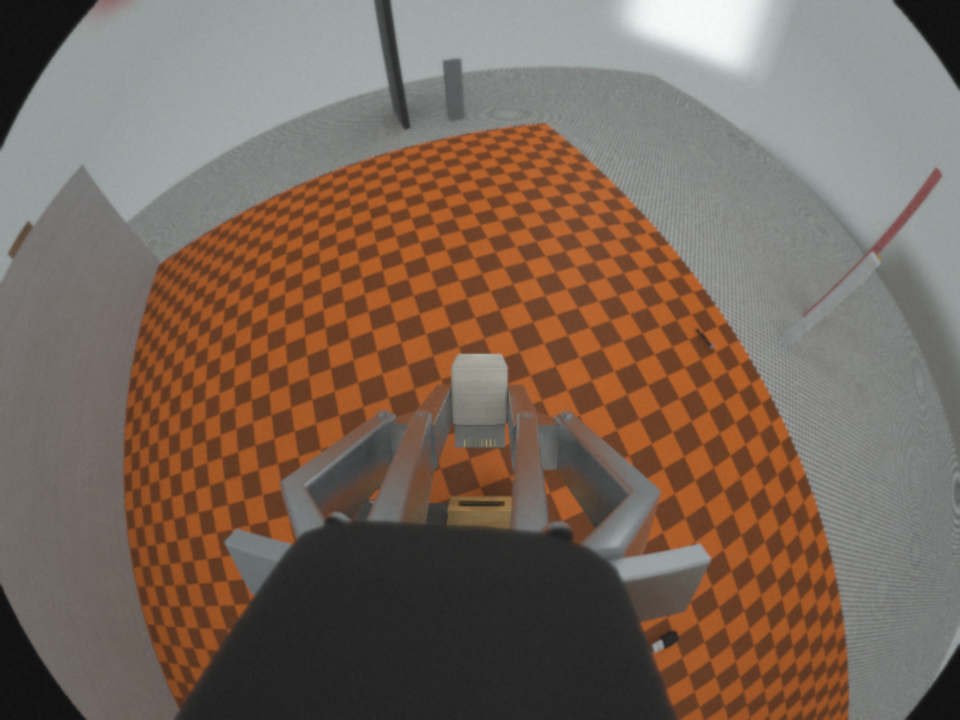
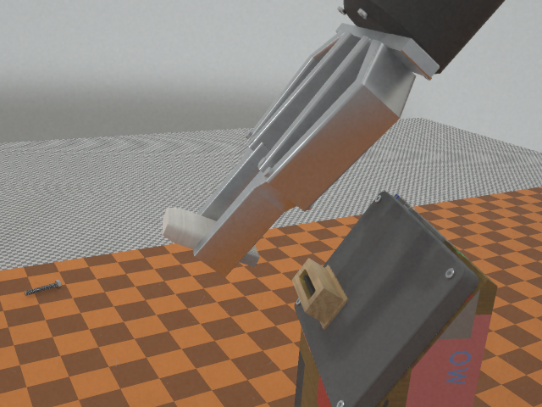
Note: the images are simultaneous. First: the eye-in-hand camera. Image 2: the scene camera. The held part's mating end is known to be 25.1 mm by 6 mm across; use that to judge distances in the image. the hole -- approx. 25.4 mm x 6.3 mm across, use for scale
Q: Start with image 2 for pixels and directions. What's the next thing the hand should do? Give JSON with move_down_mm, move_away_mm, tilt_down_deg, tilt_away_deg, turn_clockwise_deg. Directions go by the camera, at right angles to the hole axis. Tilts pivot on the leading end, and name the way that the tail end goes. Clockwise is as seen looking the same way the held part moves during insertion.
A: {"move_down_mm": 0.1, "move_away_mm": 0.0, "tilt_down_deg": -11, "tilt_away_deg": -3, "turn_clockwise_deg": 0}
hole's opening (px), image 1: (481, 503)
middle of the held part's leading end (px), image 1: (480, 446)
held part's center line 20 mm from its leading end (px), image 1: (479, 407)
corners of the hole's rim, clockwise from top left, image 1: (458, 500), (504, 500), (505, 506), (457, 506)
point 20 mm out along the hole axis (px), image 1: (480, 470)
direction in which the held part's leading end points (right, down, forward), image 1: [0.01, 1.00, -0.07]
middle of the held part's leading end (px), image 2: (253, 251)
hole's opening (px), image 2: (306, 283)
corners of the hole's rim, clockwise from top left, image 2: (305, 268), (315, 290), (308, 300), (298, 277)
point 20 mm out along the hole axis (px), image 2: (275, 265)
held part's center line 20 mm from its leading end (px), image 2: (216, 238)
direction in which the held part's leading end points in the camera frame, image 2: [0.90, 0.34, 0.28]
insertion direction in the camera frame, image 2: [0.80, 0.51, 0.32]
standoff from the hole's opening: 0.034 m
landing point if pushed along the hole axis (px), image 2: (306, 283)
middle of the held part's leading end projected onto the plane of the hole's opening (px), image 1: (481, 503)
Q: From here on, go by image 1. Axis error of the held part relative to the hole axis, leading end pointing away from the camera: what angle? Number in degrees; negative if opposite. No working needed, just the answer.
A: -12
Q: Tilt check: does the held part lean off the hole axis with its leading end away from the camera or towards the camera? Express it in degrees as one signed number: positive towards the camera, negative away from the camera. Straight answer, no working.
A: 12
